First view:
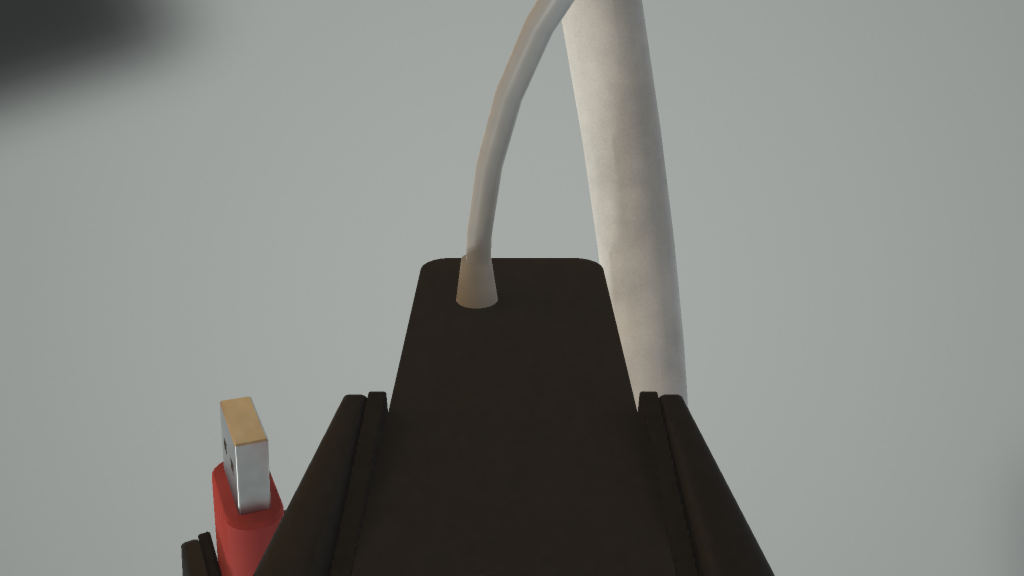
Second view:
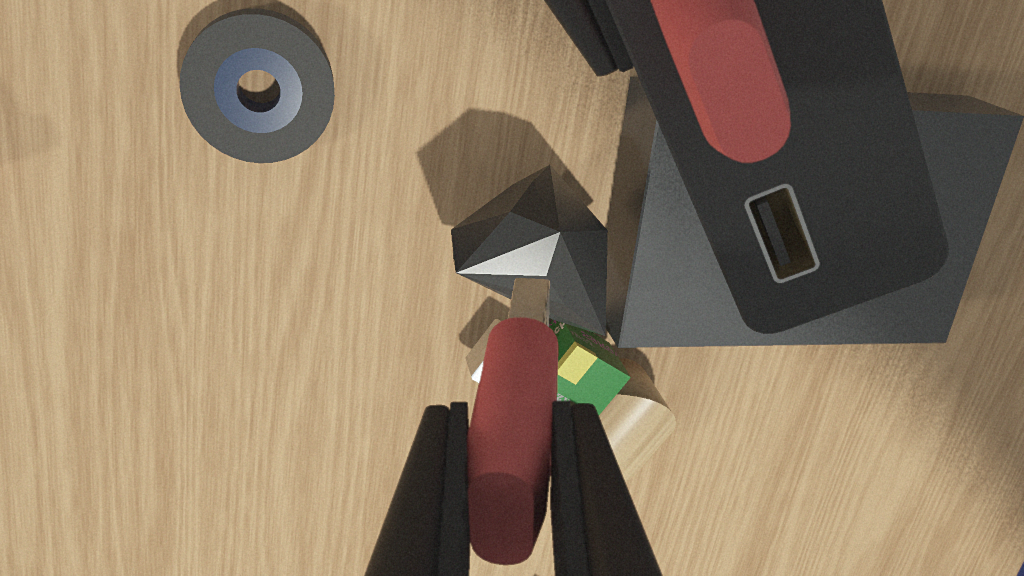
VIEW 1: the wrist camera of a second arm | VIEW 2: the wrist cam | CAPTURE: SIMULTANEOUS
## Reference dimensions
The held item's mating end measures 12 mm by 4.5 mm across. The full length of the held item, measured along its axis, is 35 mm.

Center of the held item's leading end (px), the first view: [243, 419]
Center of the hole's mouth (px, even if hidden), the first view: [478, 399]
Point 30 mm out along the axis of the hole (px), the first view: [481, 562]
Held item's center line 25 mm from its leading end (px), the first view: [250, 557]
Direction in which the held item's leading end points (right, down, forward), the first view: [0.08, -0.90, -0.42]
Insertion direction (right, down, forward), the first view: [0.00, -0.91, -0.42]
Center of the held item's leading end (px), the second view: [532, 315]
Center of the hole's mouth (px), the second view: [782, 234]
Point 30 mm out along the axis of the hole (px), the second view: [852, 385]
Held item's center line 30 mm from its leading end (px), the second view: [506, 483]
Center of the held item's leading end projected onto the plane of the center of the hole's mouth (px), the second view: [532, 310]
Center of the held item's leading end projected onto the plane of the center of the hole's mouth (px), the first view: [242, 411]
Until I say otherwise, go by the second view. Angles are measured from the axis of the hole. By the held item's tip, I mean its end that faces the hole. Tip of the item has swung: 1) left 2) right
2
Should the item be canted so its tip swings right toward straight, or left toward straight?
Left
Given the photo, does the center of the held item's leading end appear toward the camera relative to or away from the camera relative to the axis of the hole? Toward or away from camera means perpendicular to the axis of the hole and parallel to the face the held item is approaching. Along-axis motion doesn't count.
Away
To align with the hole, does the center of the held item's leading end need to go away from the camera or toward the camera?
Toward
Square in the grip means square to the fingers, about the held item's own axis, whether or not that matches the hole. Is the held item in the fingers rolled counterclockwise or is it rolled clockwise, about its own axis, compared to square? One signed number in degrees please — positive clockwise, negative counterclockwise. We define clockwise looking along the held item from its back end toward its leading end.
0
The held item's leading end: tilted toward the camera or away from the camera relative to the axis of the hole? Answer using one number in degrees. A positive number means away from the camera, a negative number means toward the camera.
-1
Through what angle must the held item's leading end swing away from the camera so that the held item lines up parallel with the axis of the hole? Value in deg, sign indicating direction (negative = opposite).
+1
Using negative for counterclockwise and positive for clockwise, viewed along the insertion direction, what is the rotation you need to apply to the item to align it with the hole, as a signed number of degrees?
-26°
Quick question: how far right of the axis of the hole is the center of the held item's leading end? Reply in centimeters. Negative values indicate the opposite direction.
-3.30
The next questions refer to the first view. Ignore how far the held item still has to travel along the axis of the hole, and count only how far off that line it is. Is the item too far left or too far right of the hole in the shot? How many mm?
Left, 33.1 mm
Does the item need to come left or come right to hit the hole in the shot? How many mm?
Right, 33.1 mm
